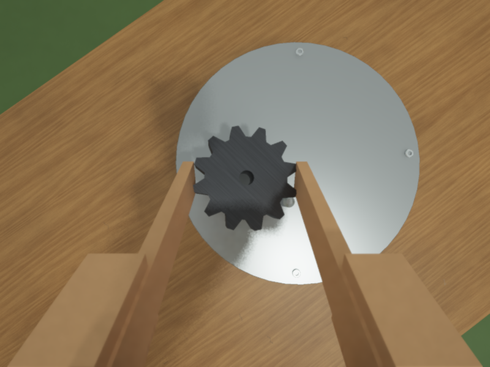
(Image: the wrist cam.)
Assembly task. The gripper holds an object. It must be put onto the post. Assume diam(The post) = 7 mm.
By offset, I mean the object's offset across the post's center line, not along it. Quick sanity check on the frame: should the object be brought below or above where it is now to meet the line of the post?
Below
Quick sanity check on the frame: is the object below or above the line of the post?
Above
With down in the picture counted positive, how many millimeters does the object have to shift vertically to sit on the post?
11.9 mm
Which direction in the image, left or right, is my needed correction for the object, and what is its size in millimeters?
Right, 27.1 mm
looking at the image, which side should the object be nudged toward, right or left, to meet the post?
right
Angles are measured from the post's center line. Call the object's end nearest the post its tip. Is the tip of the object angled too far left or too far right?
Too far left
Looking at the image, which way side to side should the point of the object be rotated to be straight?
Right
